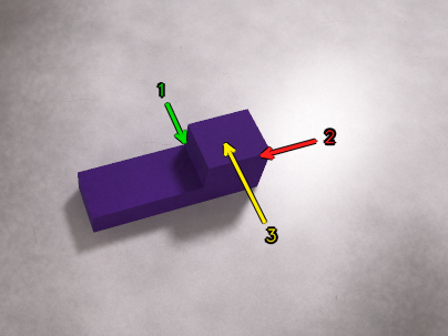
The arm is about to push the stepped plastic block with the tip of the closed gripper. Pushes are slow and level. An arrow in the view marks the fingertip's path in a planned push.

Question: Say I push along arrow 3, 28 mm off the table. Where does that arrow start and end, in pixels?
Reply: From [264, 221] to [225, 144]

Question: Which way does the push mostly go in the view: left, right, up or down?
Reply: up

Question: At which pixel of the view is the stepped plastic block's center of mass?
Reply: [185, 170]

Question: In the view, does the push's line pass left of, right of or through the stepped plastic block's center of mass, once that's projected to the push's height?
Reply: Right of it

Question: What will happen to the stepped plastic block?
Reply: It slides, and turns counterclockwise by about 25° (seen from above).
